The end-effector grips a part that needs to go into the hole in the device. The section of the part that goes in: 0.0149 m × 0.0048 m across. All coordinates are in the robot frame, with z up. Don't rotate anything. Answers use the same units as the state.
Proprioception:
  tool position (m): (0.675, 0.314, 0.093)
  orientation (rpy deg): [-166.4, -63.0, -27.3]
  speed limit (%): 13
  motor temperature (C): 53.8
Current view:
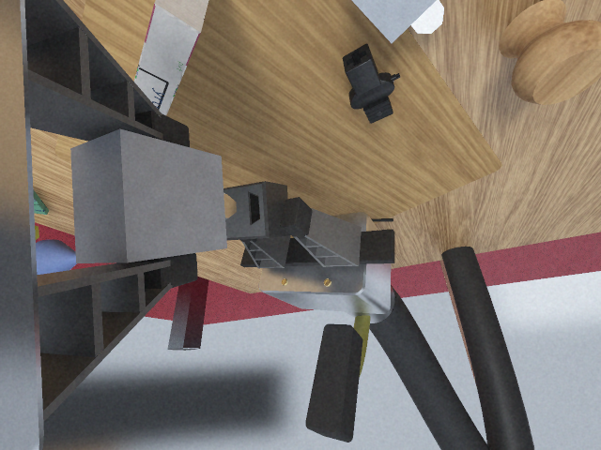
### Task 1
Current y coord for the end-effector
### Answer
0.314 m
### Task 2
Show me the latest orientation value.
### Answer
[-166.4, -63.0, -27.3]
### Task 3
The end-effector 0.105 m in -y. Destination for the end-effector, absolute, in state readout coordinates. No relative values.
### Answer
(0.675, 0.209, 0.093)
